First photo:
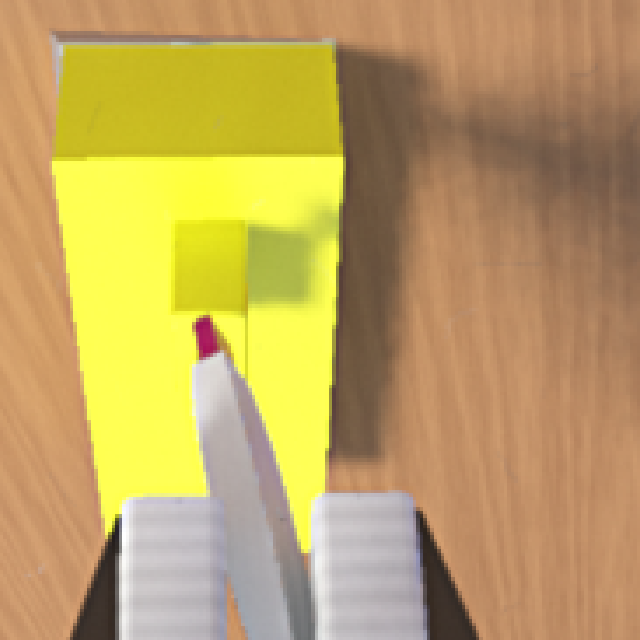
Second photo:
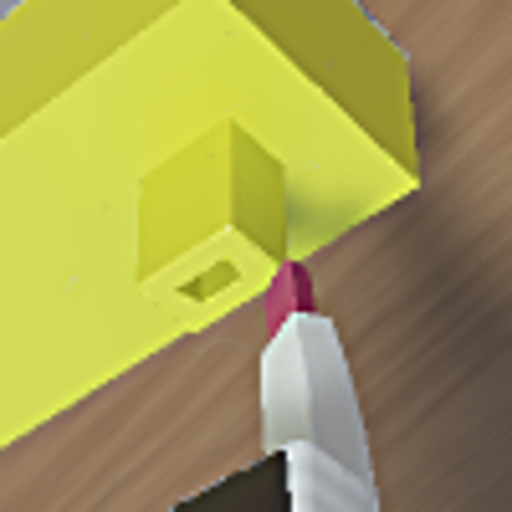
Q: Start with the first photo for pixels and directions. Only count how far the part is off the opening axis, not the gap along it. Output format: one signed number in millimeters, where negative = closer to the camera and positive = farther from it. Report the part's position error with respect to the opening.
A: -9

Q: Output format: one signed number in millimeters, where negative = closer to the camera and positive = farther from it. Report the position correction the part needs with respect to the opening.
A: 9

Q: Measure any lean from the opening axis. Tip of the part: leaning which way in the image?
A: Left

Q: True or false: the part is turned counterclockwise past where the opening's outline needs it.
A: True

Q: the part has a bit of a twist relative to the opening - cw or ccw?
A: ccw
